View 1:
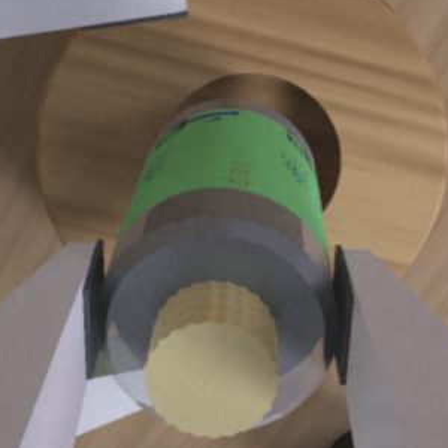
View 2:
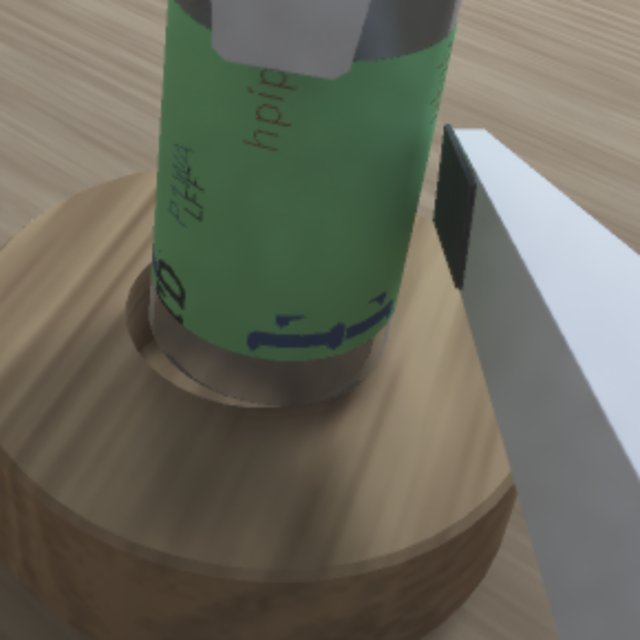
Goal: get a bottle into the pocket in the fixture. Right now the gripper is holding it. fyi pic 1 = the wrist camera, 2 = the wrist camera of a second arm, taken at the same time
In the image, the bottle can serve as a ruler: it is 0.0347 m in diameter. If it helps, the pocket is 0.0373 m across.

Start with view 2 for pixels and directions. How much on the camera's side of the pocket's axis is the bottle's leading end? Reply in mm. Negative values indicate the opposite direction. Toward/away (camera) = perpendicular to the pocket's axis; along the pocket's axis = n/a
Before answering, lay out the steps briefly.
View 2: leading end at [267, 326], pocket at [250, 313]
View 1: leading end at [230, 178], pocket at [250, 163]
Let g be the gap along the axis, d the offset away from view 2's camera, and s the offset to the right in view 2
s ≈ 2.7 mm
In view 2 it looks -1.5 mm out along the axis: 0.75 g + 0.67 d - 0.01 s = -1.5
In view 1 it looks -3.8 mm across the axis (right is positive): 1.0 d + 0.08 s = -3.8
Solving: g = 1.6 mm, d = -4.0 mm
Final answer: 4.0
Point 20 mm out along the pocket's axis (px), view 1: [247, 196]
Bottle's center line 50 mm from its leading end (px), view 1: [220, 284]
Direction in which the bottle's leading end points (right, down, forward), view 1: [0.04, -0.40, 0.91]
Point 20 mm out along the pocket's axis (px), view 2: [263, 206]
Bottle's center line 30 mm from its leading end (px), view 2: [291, 154]
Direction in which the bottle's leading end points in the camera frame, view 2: [-0.08, 0.84, 0.54]
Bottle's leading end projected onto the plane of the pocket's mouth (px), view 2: [266, 334]
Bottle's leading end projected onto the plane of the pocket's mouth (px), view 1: [230, 176]
